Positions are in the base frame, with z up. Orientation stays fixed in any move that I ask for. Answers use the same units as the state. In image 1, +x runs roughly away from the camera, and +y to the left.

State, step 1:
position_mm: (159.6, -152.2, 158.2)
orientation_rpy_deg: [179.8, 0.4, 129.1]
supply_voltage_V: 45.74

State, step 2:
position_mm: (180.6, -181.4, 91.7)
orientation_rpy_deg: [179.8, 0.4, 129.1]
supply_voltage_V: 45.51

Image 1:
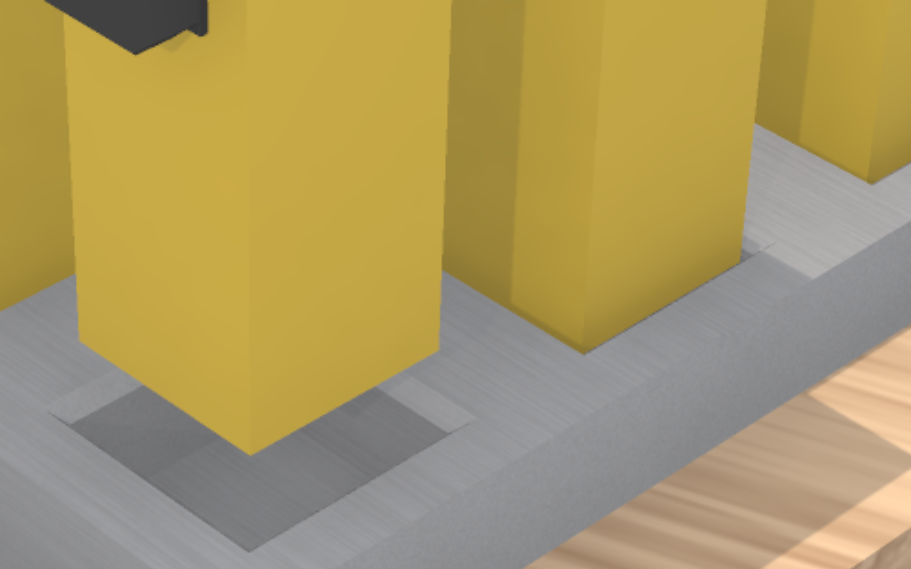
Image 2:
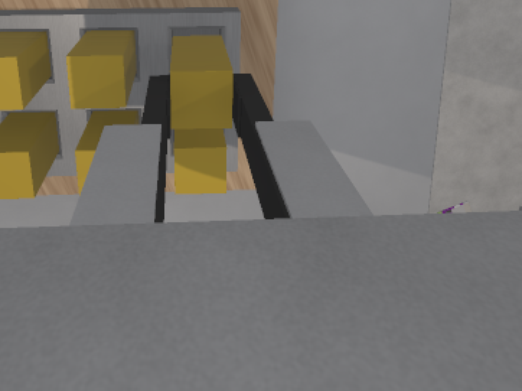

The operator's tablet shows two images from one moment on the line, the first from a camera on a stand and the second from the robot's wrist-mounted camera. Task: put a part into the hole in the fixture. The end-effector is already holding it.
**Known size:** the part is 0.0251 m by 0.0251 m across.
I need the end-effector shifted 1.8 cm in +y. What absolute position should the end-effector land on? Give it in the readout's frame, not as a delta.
(180.6, -163.4, 91.7)
